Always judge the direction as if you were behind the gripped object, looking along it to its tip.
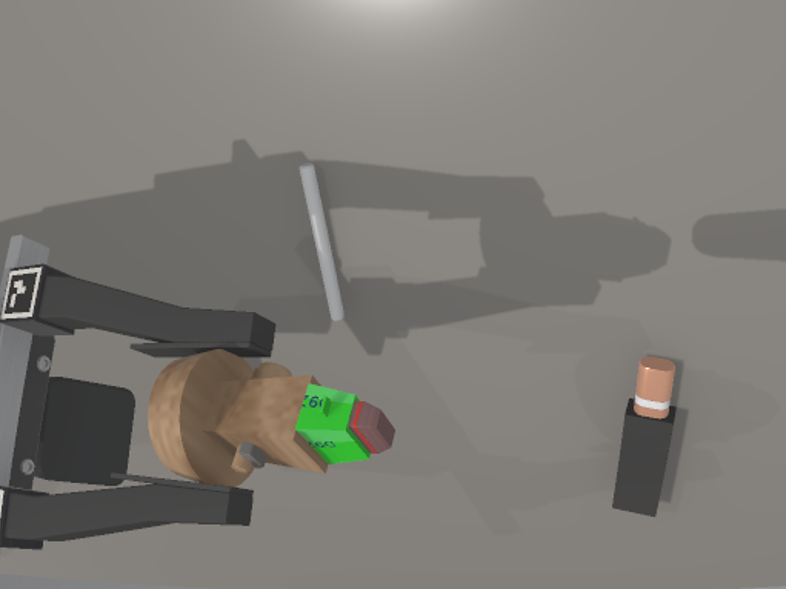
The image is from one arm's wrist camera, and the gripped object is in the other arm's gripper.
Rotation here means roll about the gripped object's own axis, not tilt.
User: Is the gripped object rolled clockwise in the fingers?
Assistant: No
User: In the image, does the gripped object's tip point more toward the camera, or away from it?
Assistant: Toward
